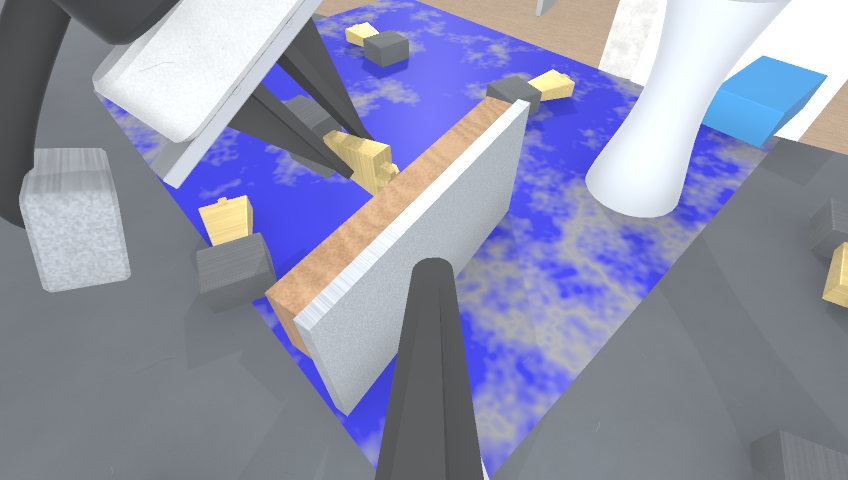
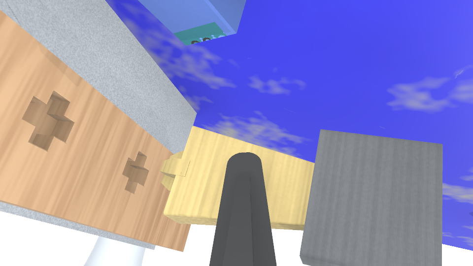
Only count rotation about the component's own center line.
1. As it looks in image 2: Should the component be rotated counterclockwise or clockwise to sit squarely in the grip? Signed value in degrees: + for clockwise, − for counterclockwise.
24
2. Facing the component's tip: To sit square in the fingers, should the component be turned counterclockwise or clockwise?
Counterclockwise
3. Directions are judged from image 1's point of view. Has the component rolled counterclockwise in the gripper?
No
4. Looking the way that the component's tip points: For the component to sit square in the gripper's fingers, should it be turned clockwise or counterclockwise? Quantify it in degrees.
24° clockwise
